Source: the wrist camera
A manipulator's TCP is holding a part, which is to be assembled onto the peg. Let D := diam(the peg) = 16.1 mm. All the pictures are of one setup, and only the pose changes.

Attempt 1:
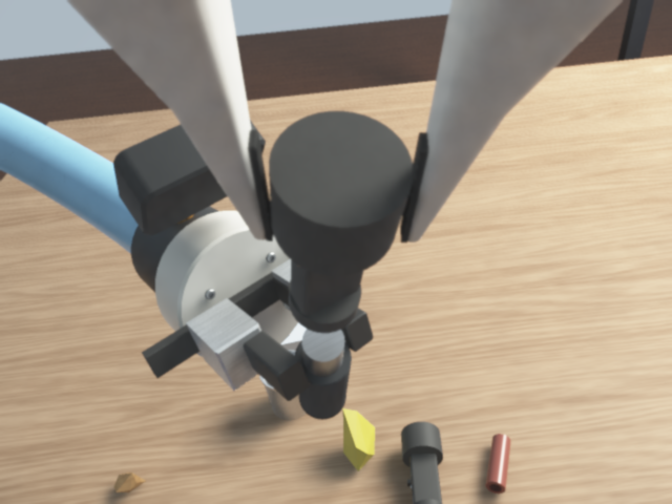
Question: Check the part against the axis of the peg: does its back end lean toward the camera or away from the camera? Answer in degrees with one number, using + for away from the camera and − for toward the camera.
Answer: 0
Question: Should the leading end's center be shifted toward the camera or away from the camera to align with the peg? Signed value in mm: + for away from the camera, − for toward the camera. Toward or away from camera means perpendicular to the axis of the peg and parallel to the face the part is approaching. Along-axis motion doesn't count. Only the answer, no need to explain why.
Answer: -0.3
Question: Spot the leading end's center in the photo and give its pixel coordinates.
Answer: (323,300)

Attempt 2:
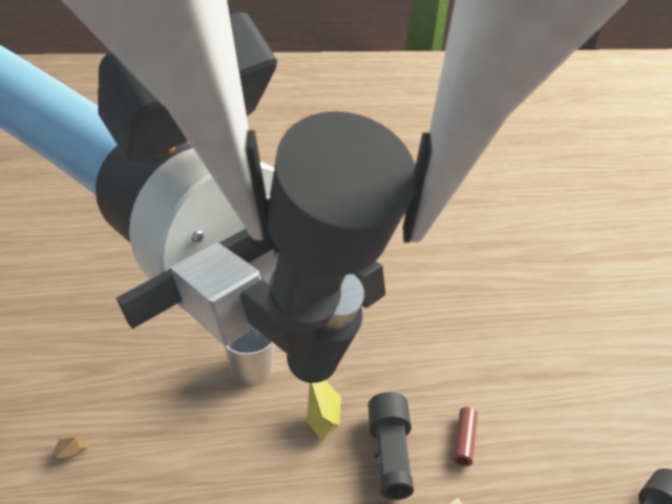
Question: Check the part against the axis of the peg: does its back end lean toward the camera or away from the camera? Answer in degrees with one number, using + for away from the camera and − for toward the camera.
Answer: 3
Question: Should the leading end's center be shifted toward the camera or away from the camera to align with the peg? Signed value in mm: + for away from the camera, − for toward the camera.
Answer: 8.2
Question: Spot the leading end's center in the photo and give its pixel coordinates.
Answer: (301,299)

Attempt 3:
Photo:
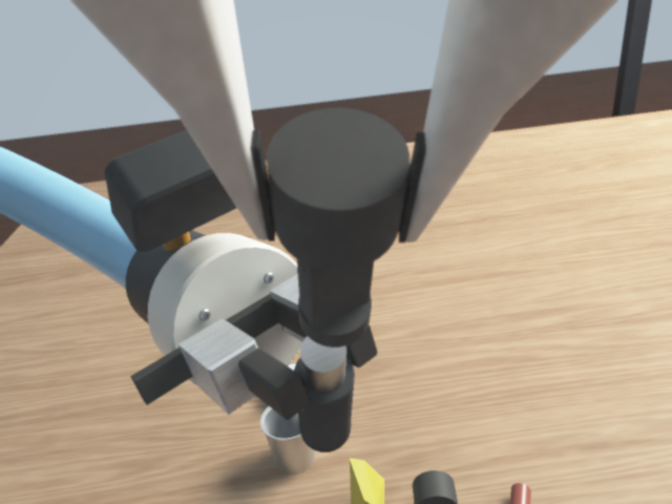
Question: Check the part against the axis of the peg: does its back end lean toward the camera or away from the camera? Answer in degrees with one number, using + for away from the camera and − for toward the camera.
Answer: 0
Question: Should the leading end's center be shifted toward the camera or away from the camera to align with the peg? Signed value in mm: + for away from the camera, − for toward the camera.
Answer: -0.2
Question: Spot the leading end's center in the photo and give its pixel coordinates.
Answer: (334,315)

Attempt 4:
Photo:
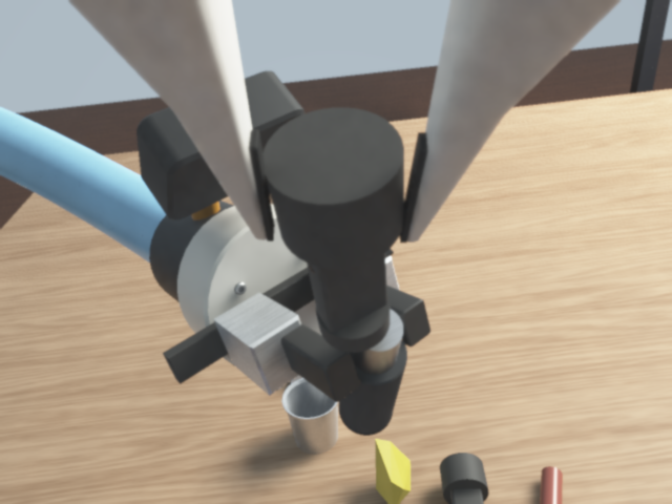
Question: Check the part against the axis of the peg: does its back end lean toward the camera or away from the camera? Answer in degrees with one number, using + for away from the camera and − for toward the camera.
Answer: 4
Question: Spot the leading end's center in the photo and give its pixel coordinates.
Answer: (354,320)

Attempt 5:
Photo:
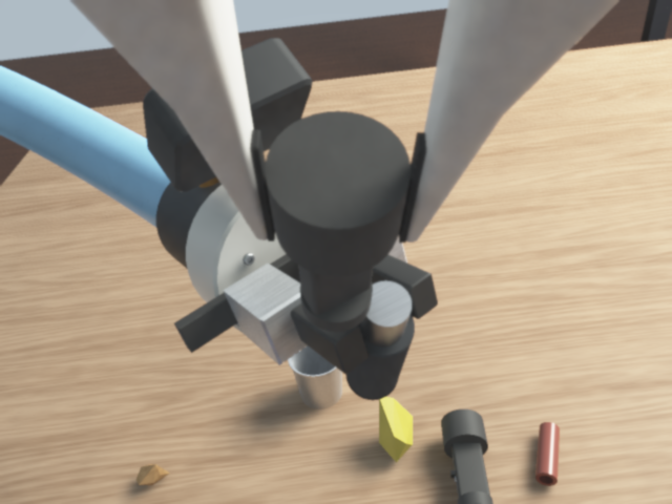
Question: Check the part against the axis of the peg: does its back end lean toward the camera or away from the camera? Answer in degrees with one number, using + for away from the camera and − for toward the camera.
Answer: 0
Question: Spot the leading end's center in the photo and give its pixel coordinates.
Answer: (336,299)

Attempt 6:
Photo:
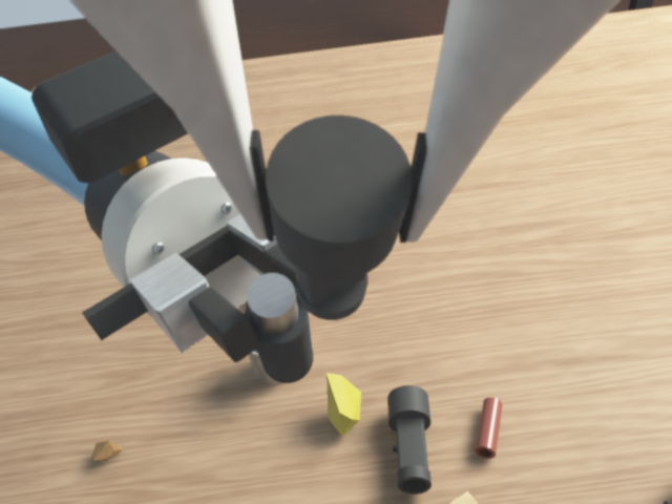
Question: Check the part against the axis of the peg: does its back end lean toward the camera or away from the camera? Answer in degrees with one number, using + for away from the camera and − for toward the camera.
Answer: -3
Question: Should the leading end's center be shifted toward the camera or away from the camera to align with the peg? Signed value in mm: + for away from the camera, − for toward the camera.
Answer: 3.1
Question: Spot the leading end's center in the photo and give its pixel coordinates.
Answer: (331,287)
